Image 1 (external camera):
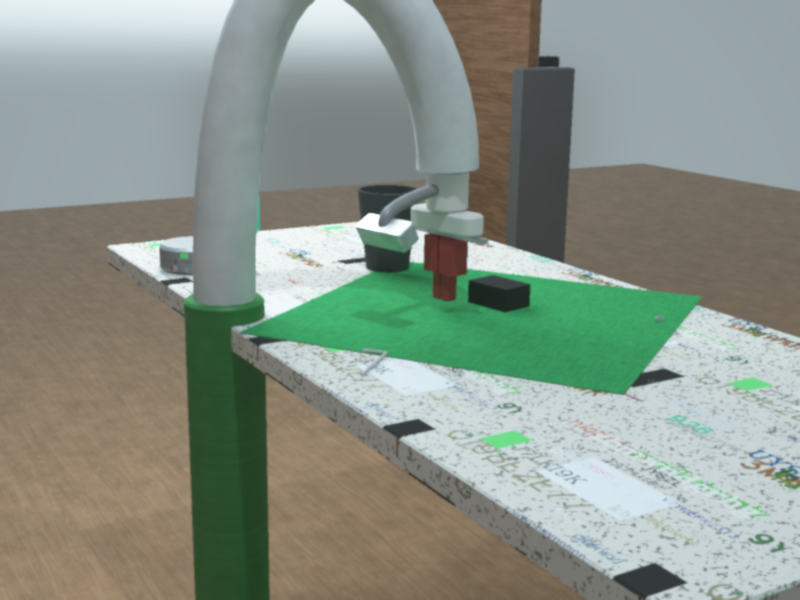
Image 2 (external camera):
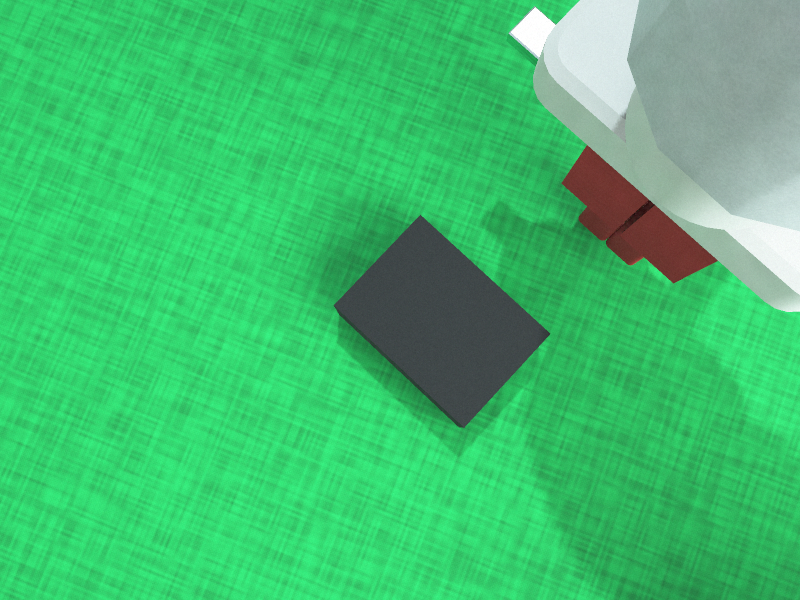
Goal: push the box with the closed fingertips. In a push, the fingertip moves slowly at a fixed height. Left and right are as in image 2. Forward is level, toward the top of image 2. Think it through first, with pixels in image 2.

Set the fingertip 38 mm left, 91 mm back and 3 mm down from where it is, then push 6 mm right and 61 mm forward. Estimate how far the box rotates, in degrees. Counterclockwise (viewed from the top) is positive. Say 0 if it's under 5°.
Center of mass: [440, 323]
Path: [514, 485] to [527, 310]
Looking along the push, its line passes 31 mm right of the center of mass.
Pushing on the right turns it counterclockwise.
Answer: 30
